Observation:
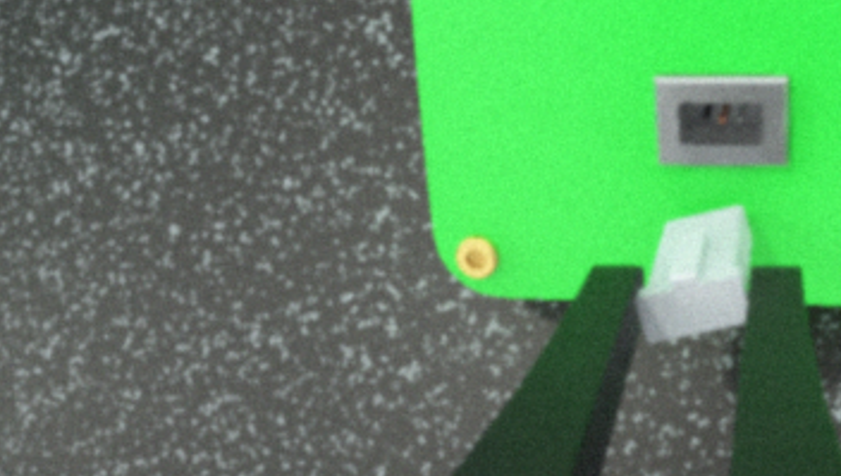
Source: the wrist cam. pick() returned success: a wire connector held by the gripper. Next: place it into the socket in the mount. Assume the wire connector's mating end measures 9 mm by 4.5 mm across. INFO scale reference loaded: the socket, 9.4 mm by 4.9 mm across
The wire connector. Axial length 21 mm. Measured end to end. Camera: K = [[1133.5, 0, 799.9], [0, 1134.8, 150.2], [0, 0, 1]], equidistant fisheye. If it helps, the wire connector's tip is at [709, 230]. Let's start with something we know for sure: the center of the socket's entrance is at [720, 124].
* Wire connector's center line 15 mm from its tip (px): [697, 286]
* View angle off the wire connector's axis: 22 degrees
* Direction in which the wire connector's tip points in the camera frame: [0.00, -0.30, 0.95]
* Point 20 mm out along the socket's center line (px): [700, 184]
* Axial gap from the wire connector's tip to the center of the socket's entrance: 0.3 mm
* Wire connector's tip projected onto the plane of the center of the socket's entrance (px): [709, 230]
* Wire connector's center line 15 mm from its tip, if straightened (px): [693, 286]
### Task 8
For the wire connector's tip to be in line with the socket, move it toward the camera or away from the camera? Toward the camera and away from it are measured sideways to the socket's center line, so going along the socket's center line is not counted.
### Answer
Toward
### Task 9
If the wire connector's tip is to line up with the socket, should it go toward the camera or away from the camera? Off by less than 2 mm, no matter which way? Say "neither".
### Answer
Toward
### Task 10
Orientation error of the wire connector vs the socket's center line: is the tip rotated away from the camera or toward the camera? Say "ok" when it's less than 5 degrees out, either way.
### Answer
ok
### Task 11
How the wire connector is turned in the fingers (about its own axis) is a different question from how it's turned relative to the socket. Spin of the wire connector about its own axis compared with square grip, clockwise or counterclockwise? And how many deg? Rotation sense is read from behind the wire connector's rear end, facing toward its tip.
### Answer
14 degrees counterclockwise
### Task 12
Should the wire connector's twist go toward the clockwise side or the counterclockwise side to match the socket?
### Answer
clockwise
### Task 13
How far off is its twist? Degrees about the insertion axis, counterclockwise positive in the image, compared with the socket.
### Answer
+14
